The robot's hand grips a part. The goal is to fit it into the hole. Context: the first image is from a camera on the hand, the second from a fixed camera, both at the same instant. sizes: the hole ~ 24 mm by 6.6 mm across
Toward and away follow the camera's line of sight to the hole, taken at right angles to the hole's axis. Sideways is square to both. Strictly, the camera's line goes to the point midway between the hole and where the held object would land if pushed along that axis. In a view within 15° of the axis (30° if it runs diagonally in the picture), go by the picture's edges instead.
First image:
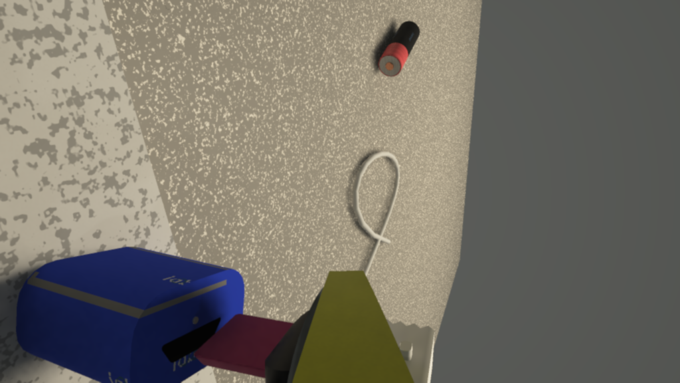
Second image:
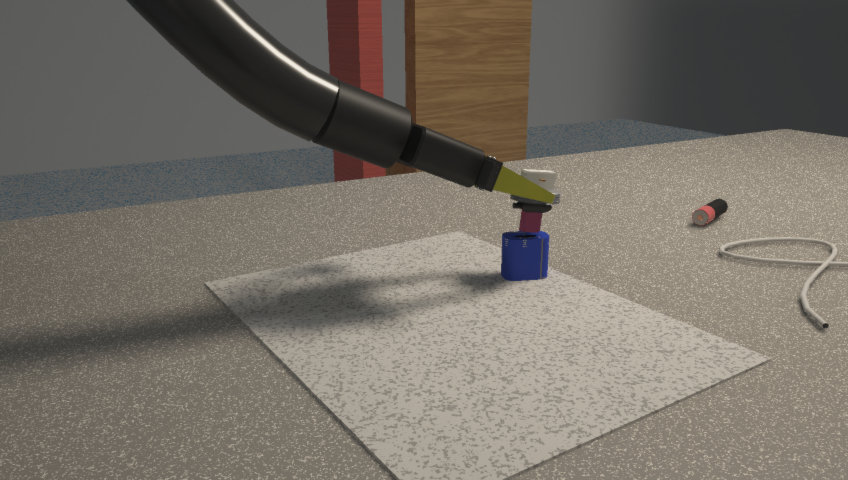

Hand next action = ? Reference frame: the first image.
Swing the part's rear end 5 degrees toward the bottom of the picture and 4 degrees to the near side, pivoting on its leading end. Roll it 9 degrees clockwise, as seen from its rear end. Move the part 2.0 mm toward the bottom of the picture and 4.2 mm to the near side. Then slide it straight in.
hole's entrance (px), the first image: (193, 340)
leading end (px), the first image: (217, 340)
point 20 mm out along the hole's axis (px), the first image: (252, 359)
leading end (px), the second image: (530, 231)
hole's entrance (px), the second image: (525, 236)
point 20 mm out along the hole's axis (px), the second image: (526, 216)
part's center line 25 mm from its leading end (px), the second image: (534, 206)
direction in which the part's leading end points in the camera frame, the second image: [-0.10, 0.96, 0.25]
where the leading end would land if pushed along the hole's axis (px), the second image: (530, 236)
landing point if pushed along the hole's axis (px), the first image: (204, 336)
